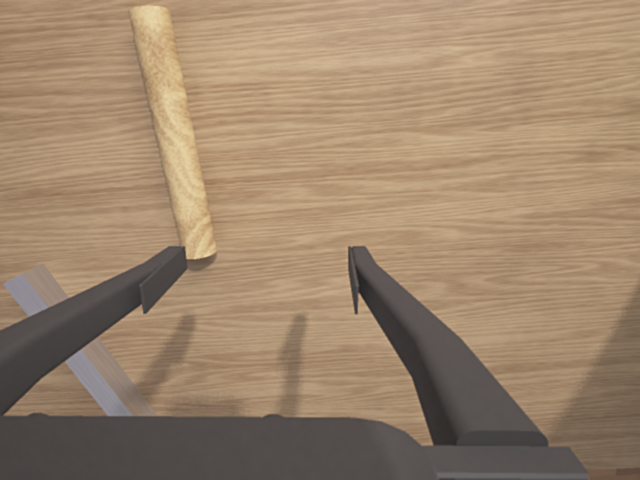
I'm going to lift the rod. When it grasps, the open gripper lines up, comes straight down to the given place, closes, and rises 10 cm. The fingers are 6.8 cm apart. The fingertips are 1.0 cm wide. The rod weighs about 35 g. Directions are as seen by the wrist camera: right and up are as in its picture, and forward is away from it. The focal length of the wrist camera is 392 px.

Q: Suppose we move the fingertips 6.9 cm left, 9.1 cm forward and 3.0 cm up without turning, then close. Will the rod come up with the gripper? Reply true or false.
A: true

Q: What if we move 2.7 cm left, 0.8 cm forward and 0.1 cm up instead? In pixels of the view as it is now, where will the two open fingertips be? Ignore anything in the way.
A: (132, 255) and (286, 255)

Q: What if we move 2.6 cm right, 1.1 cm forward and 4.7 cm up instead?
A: (252, 151) and (404, 150)
